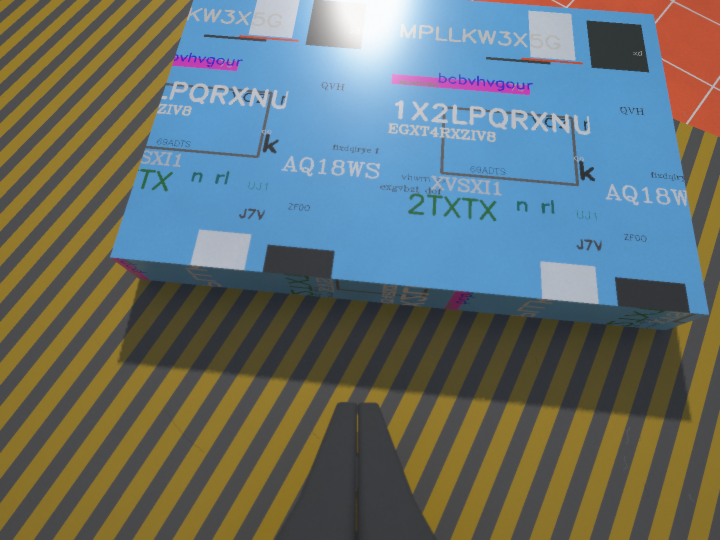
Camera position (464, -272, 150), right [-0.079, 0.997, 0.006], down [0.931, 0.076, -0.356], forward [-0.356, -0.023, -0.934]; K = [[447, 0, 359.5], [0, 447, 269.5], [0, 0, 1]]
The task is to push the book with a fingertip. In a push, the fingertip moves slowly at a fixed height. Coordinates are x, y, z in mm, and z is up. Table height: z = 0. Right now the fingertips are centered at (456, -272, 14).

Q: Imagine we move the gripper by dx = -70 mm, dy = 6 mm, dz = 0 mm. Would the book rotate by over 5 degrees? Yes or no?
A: No

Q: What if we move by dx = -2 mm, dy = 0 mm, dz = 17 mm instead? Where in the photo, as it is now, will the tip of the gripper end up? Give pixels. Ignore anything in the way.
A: (358, 400)

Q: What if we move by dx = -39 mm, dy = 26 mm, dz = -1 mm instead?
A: (449, 293)

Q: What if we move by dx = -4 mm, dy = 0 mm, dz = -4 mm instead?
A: (358, 401)
